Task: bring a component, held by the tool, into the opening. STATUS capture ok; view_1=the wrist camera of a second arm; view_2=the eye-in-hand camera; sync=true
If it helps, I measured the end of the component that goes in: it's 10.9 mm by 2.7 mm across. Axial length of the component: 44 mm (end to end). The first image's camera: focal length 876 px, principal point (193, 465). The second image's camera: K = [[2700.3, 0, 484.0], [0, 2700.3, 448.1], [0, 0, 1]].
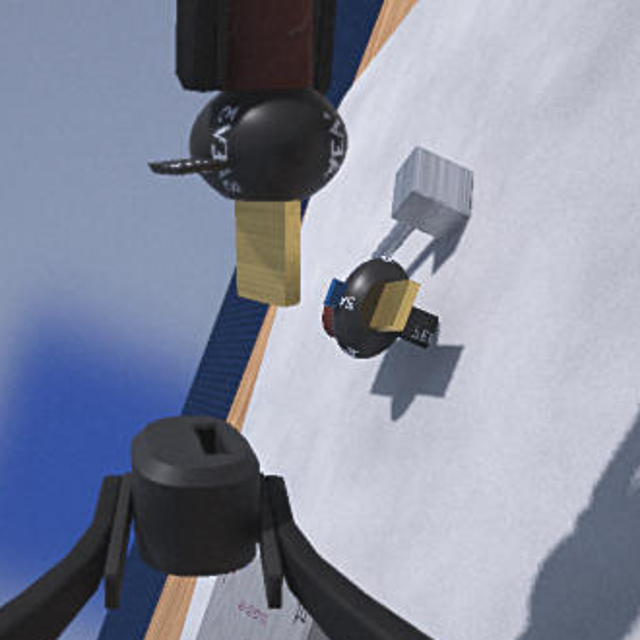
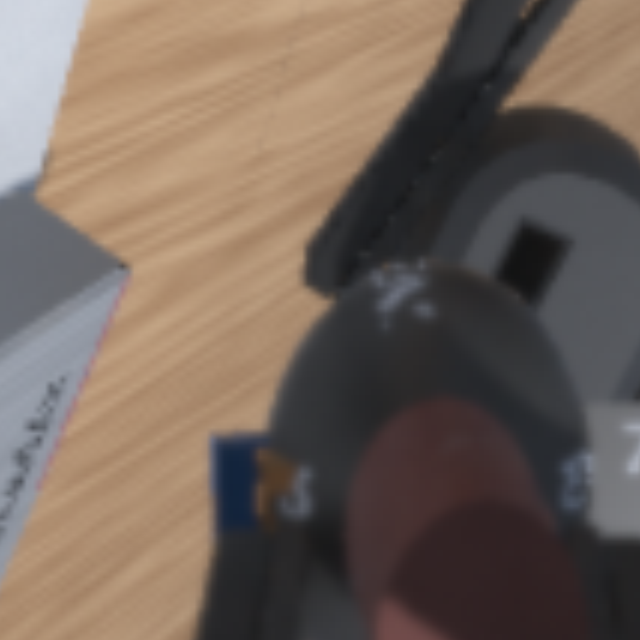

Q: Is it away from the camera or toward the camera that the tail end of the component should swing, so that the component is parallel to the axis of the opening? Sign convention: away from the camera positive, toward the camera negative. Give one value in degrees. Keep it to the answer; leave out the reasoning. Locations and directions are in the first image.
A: +1

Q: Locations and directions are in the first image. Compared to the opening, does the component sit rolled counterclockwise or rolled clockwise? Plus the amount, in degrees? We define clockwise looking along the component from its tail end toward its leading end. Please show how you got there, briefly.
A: Across its leading end, its midline runs from (260, 301) to (274, 298)
Matched to the opening, that would run from (259, 301) to (276, 299)
So it's rolled about 26° counterclockwise
Final answer: counterclockwise, 26°

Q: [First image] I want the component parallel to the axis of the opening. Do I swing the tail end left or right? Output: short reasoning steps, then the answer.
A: Leading end at (267, 300)
30 mm back along its center line: (264, 73)
If it were straight, that would be at (276, 73)
The difference has a component of 11.5 px left
At about 7.65 px/mm, that's 11.5 / 7.65 = 1.5 mm
Its tail end leans asin(1.5 / 30) = 3° that way, so its leading end points right
Final answer: right

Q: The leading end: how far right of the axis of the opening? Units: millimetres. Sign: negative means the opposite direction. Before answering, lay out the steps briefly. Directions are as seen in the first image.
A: Leading end at (267, 300), opening at (211, 438)
Gap along the axis ≈ 19.5 mm
Pushed straight in, it lands at (263, 426)
Its miss has a component of 51.5 px right
Scale that way ≈ 6.64 px/mm
Offset = 51.5 / 6.64 = 7.8 mm
Final answer: +7.8

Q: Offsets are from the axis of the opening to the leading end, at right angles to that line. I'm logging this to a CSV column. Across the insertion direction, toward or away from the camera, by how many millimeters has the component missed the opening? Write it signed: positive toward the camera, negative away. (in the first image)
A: -5.4

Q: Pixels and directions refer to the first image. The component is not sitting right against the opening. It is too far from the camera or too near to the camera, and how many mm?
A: Too far from the camera, by 5.4 mm.
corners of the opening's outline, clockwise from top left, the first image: (195, 425), (215, 424), (229, 452), (207, 453)
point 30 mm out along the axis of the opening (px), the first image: (213, 230)
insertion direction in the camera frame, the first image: [0.00, 0.92, 0.39]
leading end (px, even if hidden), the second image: (385, 376)
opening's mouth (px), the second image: (507, 306)
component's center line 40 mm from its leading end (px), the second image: (471, 616)
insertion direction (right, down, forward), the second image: [-0.09, -0.30, 0.95]
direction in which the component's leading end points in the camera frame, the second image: [-0.14, -0.31, 0.94]
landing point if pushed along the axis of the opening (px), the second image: (370, 299)
